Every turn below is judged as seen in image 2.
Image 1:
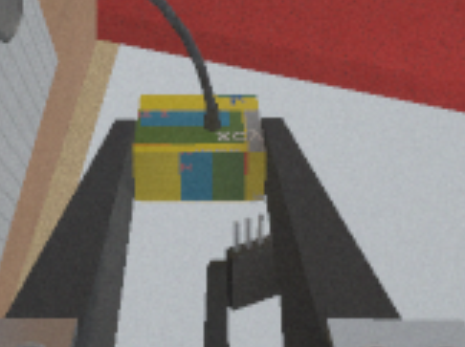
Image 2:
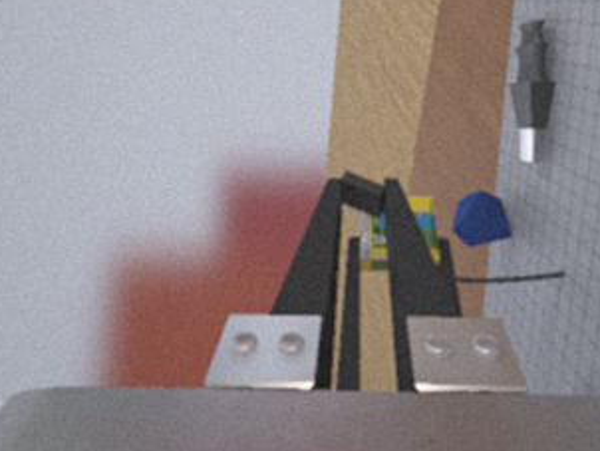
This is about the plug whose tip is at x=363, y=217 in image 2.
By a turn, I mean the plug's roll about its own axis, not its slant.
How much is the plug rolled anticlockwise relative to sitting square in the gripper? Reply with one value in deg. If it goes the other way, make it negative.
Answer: -24
